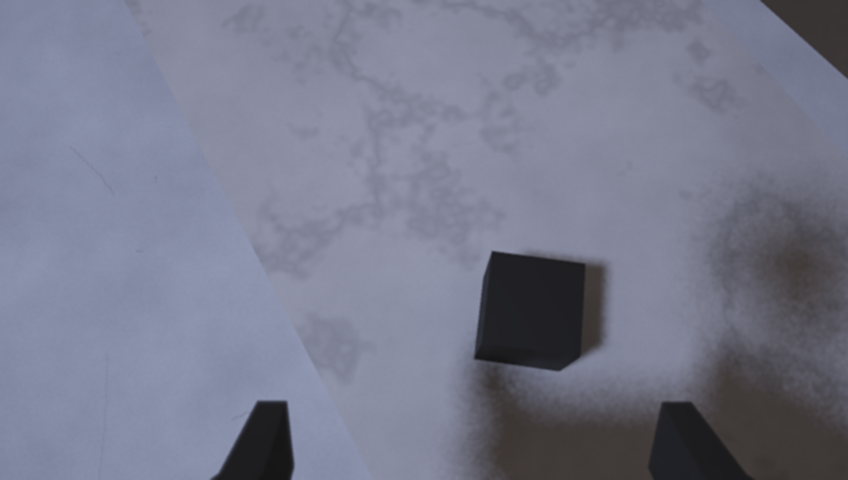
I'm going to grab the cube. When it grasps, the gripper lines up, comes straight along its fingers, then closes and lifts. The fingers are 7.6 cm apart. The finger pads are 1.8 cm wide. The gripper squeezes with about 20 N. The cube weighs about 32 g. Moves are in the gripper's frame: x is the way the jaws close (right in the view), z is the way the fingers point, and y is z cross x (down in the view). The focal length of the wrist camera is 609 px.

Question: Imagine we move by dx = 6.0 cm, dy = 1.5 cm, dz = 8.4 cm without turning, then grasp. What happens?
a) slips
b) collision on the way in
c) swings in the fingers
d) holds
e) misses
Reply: b
